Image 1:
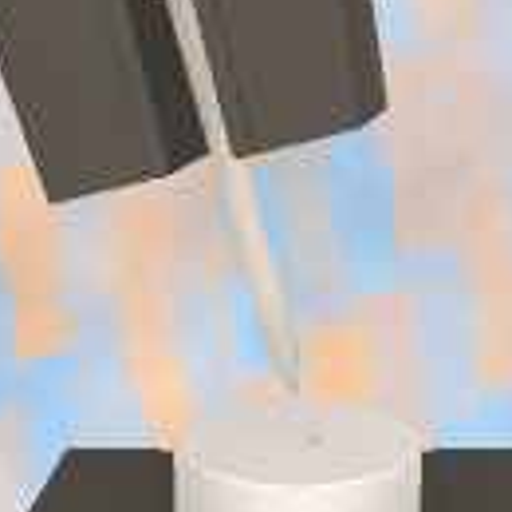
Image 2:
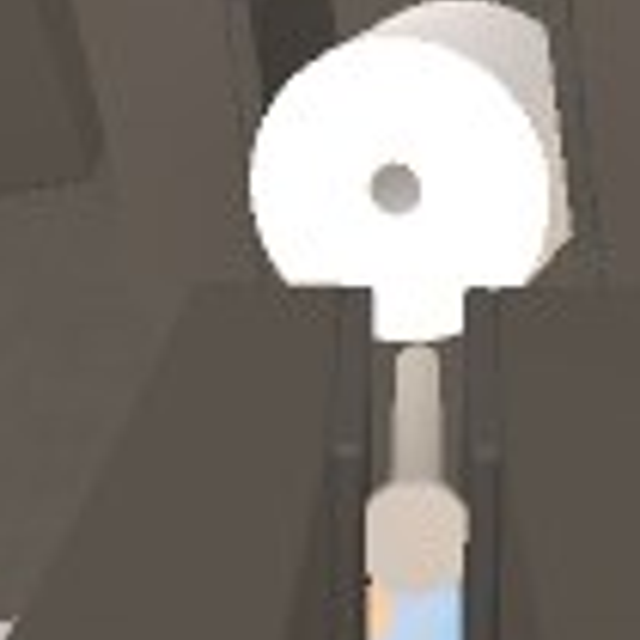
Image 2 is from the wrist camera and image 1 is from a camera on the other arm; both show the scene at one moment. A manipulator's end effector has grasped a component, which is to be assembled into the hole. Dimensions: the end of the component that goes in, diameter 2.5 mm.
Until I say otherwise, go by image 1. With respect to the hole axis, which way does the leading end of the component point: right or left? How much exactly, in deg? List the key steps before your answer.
Leading end at (295, 393)
30 mm back along its center line: (190, 23)
If it were straight, that would be at (295, 9)
The difference has a component of 105.2 px left
At about 13.37 px/mm, that's 105.2 / 13.37 = 7.9 mm
Its back end leans asin(7.9 / 30) = 15° that way, so its leading end points right
So: right, 15°

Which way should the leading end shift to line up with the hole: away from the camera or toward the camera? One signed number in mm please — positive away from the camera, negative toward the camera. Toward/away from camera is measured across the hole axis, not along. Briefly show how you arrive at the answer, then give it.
Image 1: leading end at (295, 393), hole at (298, 439)
Image 2: leading end at (418, 348), hole at (395, 189)
Let g be the gap along the axis, d the offset away from image 1's camera, and s the offset to the right in image 1
s ≈ -0.2 mm
In image 1 it looks 3.6 mm out along the axis: 0.93 g + 0.36 d = 3.6
In image 2 it looks 8.3 mm across the axis (down is positive): 0.85 d - 0.53 s = 8.3
Solving: g = 0.1 mm, d = 9.6 mm
So: -9.6

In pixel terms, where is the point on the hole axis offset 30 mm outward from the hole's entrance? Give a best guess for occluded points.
(298, 31)

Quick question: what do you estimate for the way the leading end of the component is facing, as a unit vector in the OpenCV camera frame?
[0.27, 0.93, 0.25]

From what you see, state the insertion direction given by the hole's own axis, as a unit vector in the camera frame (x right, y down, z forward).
[0.00, 0.96, 0.28]

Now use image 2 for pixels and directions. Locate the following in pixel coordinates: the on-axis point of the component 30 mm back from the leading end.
(415, 512)

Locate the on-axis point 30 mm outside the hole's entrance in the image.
(226, 319)

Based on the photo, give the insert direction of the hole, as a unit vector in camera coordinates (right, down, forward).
[0.27, -0.18, 0.95]

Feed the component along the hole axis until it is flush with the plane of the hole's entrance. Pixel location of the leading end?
(419, 347)

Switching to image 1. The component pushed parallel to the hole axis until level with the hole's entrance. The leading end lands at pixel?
(295, 395)
